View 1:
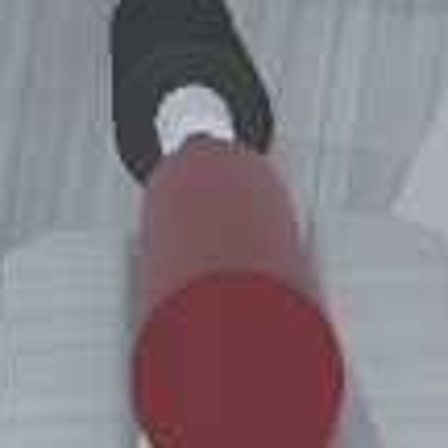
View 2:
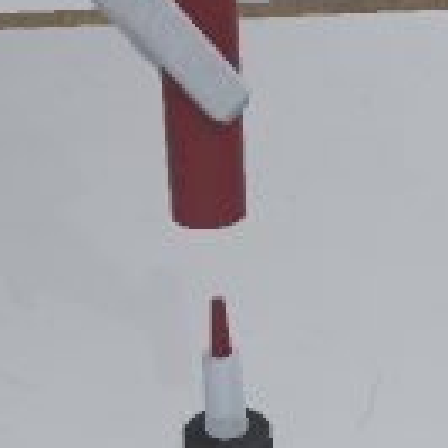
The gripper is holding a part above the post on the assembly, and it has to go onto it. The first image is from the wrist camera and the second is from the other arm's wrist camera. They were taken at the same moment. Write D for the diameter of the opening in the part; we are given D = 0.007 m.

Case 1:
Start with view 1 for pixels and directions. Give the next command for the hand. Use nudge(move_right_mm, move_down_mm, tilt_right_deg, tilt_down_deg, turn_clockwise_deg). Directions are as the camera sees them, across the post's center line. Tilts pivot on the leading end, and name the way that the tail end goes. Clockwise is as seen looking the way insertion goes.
nudge(0.0, -0.4, 2, 1, 0)
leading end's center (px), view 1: [215, 215]
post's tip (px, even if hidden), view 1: [205, 172]
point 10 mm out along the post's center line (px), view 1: [212, 200]
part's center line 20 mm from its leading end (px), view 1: [224, 284]
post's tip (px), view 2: [217, 300]
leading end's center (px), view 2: [209, 215]
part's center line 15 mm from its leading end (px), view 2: [202, 106]
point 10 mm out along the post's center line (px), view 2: [213, 234]
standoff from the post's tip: 12.8 mm
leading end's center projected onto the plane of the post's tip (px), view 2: [215, 300]
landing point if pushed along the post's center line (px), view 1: [205, 178]
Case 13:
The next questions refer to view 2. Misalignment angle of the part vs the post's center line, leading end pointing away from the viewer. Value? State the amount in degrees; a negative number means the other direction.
-2
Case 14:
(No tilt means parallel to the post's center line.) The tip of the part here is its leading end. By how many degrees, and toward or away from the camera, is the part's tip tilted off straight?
2 degrees, toward the camera.
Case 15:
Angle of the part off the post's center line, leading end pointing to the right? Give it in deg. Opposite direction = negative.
-1
